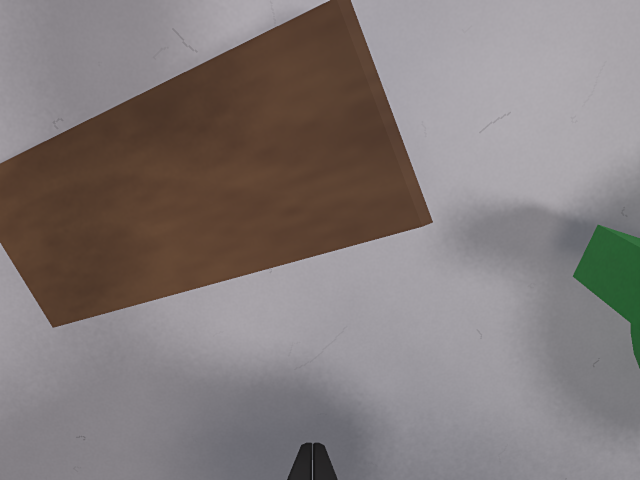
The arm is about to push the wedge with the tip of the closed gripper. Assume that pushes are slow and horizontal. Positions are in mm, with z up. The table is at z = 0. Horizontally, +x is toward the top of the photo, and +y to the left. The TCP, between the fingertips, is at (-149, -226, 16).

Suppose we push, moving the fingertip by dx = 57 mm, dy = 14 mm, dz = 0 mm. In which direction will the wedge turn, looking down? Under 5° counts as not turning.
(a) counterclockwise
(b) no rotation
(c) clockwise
b
